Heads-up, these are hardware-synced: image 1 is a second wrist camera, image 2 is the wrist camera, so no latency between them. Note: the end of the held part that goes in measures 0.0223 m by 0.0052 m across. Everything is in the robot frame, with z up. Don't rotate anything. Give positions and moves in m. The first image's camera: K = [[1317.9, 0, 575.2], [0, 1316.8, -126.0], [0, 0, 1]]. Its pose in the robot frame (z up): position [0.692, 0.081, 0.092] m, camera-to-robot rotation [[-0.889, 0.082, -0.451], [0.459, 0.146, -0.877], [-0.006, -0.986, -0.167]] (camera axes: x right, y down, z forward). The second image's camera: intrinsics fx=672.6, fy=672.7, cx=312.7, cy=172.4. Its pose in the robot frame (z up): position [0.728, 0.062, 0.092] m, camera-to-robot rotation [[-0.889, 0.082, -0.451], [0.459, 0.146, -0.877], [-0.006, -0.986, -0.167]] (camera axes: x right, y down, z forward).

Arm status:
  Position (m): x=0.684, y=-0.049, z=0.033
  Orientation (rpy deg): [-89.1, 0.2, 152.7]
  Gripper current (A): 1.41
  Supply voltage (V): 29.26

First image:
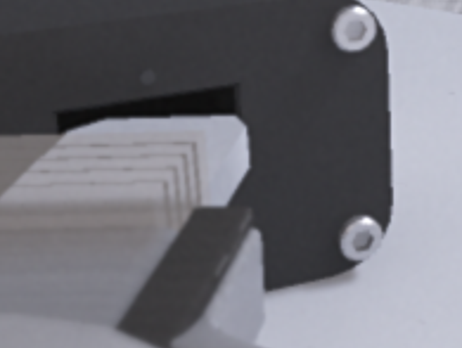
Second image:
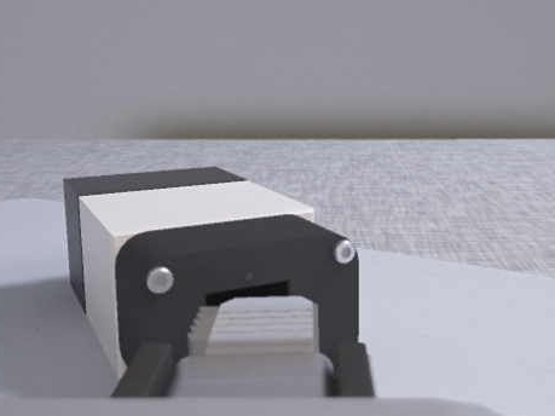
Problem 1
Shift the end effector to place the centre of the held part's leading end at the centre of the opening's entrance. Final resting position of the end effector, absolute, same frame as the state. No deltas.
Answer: x=0.685, y=-0.060, z=0.031
